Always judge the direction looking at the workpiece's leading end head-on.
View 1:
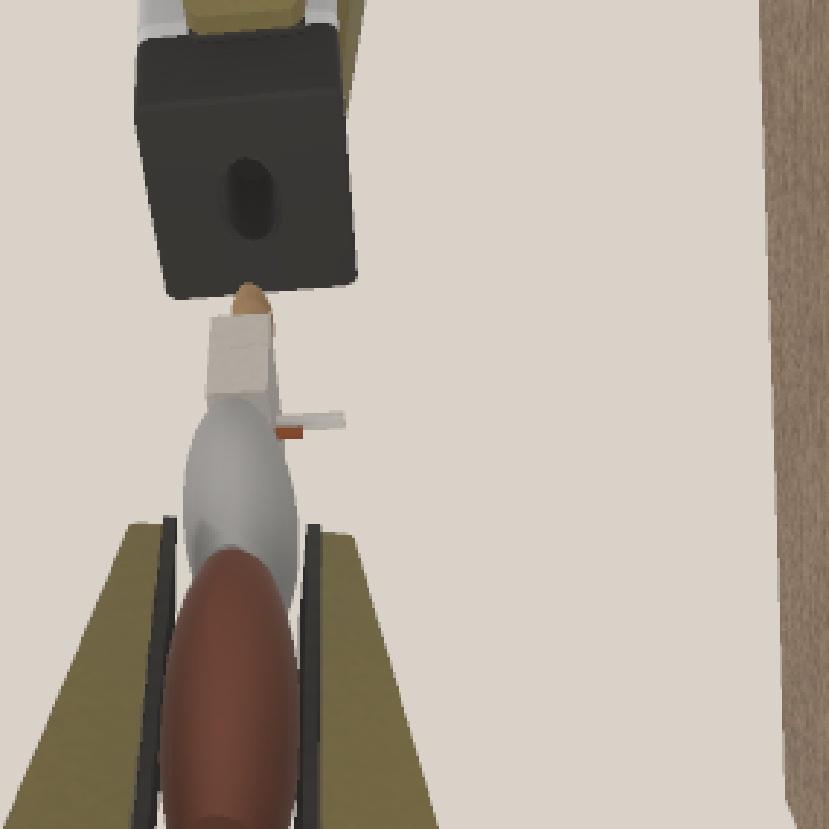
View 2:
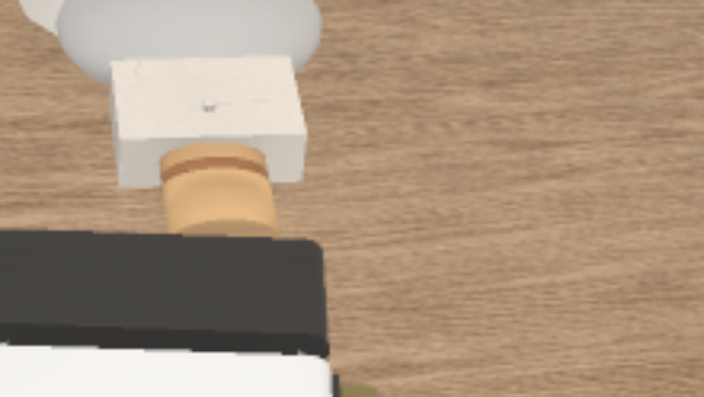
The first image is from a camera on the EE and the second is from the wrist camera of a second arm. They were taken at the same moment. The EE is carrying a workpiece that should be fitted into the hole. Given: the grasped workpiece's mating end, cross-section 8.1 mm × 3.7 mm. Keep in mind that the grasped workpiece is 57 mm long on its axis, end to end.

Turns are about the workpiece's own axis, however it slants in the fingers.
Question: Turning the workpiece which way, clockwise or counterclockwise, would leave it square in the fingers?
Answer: counterclockwise

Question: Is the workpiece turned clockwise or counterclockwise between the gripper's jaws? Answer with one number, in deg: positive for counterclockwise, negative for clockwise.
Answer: -8
